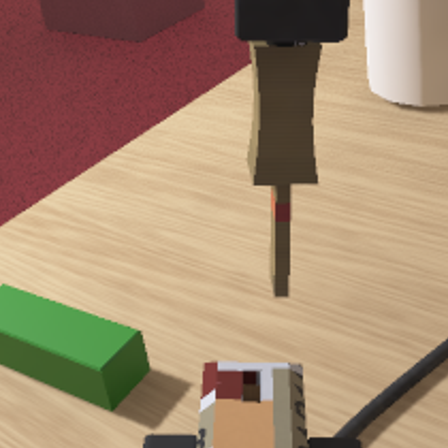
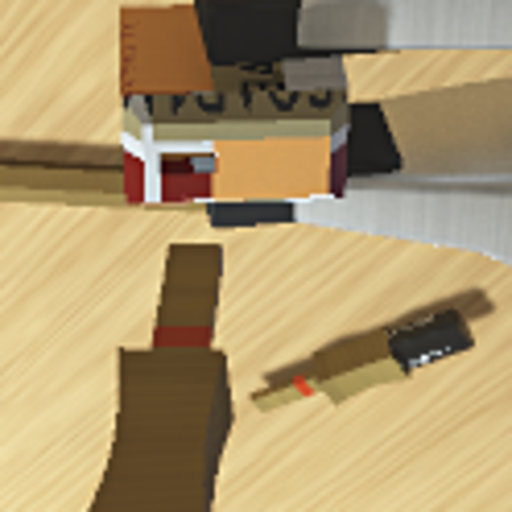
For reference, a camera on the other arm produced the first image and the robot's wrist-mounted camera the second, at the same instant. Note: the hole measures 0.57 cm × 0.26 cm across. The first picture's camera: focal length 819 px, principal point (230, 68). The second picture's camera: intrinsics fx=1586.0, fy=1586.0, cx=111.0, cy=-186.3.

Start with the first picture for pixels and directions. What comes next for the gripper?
Tilt the held part's tail end 9° closer to the camera, pivoting on its leading end. Roll it 6° clockwise, as seen from its tail end. Shift the held part 3 mm left. Then guide it straight in.
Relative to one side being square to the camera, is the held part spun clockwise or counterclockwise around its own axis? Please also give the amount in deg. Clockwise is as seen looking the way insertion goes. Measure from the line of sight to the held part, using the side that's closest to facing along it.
Counterclockwise, 8°
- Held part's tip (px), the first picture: (279, 288)
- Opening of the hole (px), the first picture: (252, 385)
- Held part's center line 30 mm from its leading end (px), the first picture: (282, 62)
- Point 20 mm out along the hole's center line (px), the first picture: (253, 265)
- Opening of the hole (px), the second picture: (187, 163)
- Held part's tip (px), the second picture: (196, 250)
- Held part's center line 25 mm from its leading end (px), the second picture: (163, 471)
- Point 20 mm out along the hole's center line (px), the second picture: (198, 305)
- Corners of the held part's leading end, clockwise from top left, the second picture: (168, 242), (222, 242), (224, 258), (171, 258)
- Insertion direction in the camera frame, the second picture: [-0.01, -0.45, 0.89]
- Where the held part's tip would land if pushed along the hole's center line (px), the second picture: (187, 137)
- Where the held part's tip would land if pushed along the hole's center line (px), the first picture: (277, 386)
